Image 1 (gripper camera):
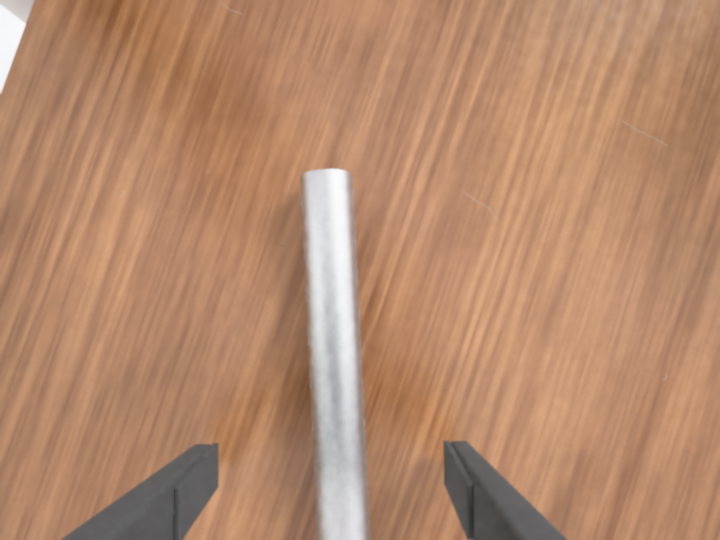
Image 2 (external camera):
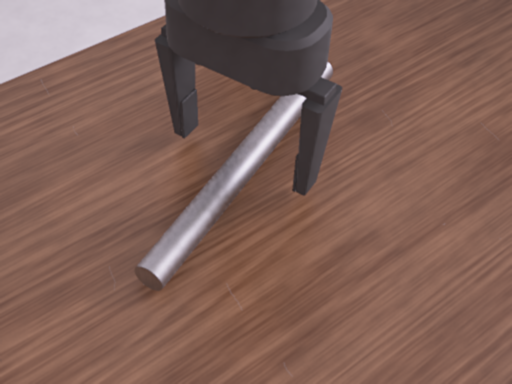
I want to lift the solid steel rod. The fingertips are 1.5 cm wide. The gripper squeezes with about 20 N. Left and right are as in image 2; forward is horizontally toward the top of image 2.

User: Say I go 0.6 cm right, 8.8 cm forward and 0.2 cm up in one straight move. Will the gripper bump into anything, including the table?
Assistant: Yes
